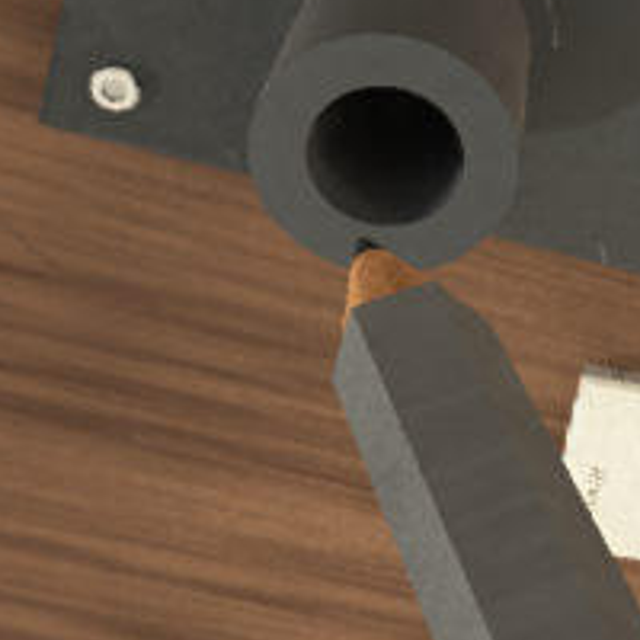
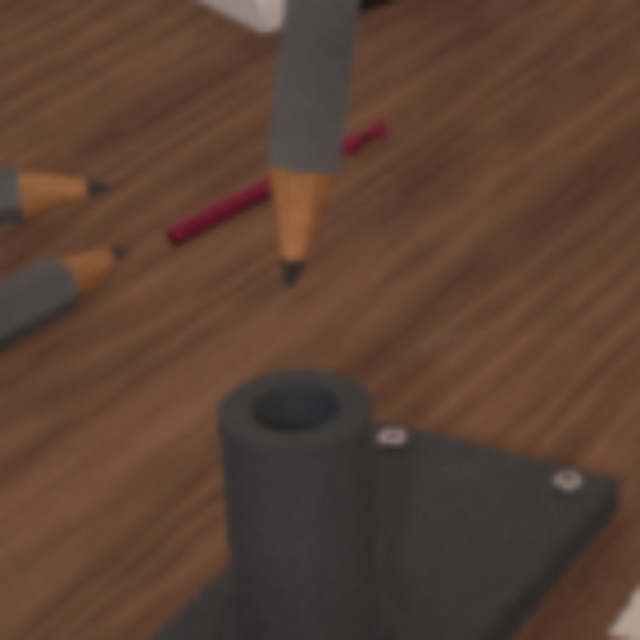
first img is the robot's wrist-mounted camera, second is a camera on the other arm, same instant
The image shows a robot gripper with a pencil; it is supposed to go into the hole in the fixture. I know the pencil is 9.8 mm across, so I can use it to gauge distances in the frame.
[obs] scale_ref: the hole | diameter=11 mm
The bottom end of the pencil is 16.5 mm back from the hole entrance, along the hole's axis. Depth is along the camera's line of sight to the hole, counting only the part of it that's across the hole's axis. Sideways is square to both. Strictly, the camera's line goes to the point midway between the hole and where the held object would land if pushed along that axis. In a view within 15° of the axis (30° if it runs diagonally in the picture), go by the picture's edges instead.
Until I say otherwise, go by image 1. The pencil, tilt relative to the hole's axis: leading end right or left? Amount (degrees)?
left, 17 degrees

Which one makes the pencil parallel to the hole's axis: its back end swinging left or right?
left

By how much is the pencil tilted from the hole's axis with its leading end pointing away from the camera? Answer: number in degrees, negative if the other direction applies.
-1
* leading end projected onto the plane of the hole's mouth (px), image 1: [385, 160]
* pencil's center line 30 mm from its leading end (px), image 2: [317, 37]
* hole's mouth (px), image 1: [385, 157]
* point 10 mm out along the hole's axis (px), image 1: [372, 205]
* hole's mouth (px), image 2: [295, 408]
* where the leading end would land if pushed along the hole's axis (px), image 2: [297, 408]
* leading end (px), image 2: [289, 287]
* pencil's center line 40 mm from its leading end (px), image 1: [516, 578]
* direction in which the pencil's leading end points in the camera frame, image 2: [-0.15, 0.97, 0.22]
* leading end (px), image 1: [363, 243]
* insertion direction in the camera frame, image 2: [-0.02, 0.88, 0.47]

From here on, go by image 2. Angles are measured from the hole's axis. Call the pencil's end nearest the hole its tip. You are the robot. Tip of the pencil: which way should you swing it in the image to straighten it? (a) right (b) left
a
